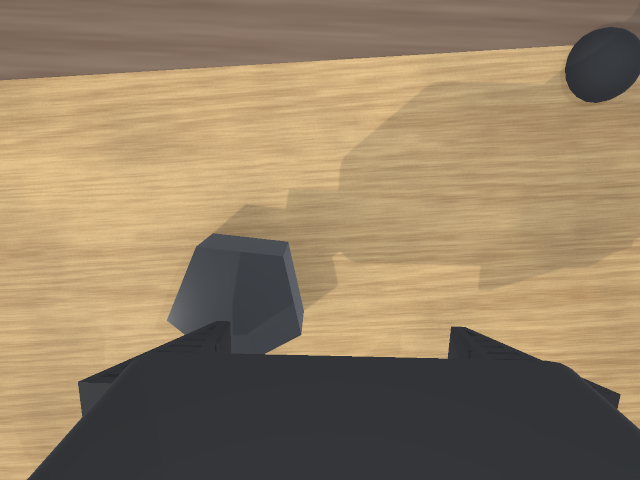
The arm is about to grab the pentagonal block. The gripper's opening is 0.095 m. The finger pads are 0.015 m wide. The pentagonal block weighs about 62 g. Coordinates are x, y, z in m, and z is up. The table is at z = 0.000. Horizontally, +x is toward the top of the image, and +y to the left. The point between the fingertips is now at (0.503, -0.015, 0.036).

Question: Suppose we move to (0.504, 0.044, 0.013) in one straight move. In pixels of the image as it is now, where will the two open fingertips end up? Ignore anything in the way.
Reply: (120, 314) and (314, 319)

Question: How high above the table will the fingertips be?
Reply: 0.013 m

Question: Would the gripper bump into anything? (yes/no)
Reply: yes

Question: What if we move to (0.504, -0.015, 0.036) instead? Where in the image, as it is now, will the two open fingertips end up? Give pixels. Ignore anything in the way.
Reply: (230, 336) and (449, 341)

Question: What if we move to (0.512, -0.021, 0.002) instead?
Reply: (257, 291) and (441, 295)

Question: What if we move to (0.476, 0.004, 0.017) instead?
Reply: (205, 369) and (396, 374)
